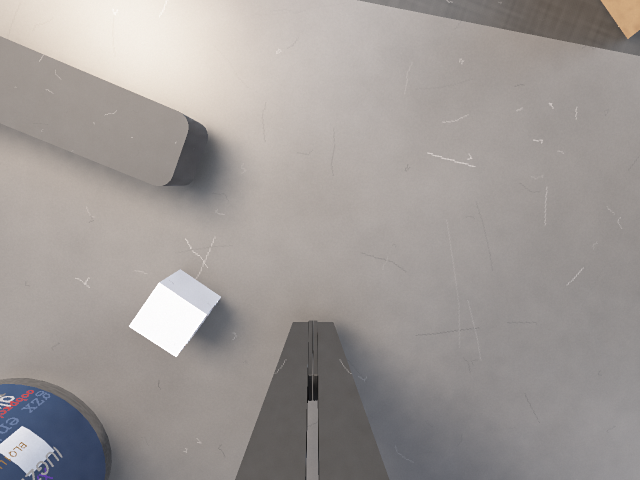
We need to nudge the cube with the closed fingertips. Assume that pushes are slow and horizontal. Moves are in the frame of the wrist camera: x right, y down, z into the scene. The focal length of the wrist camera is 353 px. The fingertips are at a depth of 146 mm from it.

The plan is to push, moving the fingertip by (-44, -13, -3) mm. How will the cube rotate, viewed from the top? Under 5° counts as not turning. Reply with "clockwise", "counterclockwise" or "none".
counterclockwise
